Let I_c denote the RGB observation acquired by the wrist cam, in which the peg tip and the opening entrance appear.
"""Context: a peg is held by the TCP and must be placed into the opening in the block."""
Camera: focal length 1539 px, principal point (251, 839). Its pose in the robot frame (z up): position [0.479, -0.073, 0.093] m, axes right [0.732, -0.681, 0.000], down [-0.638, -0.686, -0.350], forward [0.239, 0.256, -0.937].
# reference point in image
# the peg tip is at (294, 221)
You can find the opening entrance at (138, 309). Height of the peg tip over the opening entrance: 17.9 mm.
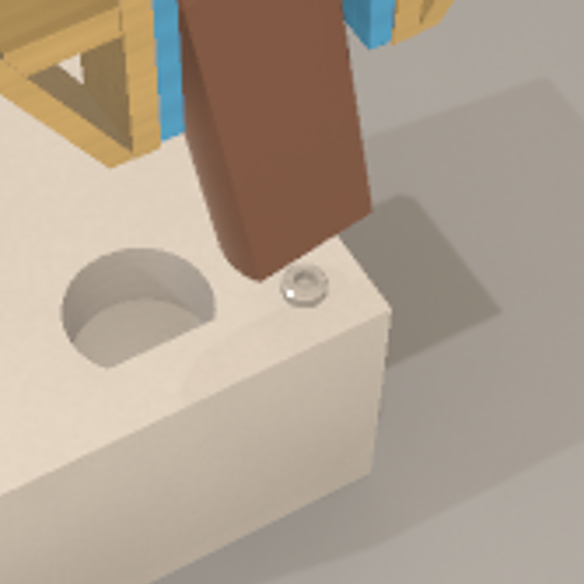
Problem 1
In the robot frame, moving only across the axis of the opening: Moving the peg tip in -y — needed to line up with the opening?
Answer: no

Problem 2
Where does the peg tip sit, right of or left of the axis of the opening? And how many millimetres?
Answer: right, 12.7 mm

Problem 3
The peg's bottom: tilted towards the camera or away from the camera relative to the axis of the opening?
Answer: away

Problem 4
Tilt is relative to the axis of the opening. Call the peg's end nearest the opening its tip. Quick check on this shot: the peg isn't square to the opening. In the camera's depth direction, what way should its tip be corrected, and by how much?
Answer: Toward the camera, 6°

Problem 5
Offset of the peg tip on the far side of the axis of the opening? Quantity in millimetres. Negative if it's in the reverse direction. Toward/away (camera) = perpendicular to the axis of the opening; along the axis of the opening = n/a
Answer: -7.3

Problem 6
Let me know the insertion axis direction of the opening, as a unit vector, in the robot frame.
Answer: [0.00, 0.00, -1.00]

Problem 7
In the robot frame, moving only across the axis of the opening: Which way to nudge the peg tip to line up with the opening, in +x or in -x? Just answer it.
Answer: -x

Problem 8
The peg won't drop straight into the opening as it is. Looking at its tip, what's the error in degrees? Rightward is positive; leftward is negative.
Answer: +10°

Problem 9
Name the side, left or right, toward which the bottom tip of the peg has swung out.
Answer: right

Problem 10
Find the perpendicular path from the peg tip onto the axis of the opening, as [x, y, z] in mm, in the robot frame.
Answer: [-4.9, 13.8, 0.0]
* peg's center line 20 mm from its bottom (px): (247, 18)
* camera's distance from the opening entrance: 14.1 cm
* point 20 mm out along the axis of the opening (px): (120, 128)
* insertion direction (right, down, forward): [0.00, 0.35, 0.94]
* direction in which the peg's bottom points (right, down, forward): [0.17, 0.24, 0.95]
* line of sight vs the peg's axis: 37°
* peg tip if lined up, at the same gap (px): (122, 150)
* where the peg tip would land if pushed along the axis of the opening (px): (288, 375)
